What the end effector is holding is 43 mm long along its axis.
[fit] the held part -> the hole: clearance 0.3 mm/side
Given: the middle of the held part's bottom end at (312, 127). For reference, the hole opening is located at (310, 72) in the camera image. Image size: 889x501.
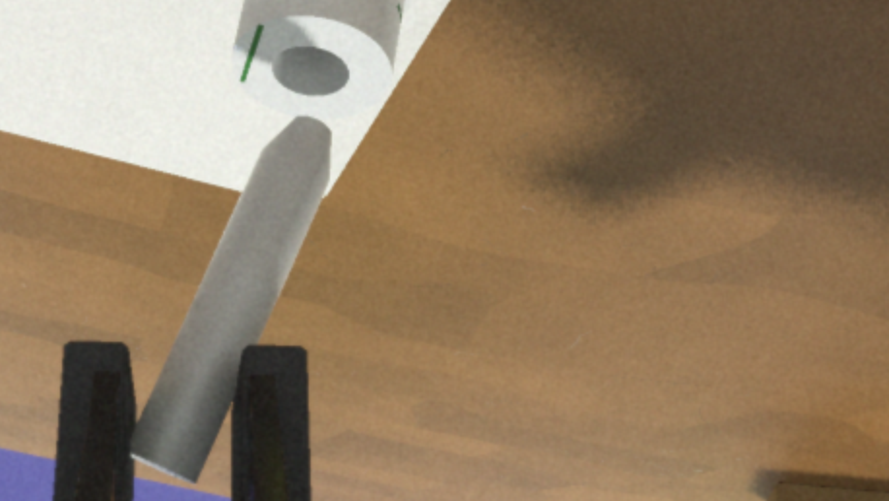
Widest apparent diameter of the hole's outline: 78 px
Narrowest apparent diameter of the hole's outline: 49 px
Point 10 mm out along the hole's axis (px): (295, 147)
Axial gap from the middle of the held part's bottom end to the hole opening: 7.4 mm
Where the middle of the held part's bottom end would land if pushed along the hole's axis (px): (323, 72)
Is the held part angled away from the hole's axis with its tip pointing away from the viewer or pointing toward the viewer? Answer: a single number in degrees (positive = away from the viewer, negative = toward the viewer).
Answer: -6
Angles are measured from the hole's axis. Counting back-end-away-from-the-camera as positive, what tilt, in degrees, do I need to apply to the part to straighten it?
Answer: -6 degrees
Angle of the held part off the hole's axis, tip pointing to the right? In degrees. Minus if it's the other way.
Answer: 12
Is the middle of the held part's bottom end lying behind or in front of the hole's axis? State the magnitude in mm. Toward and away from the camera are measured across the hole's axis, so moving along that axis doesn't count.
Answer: In front, 0.4 mm
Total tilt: 14°
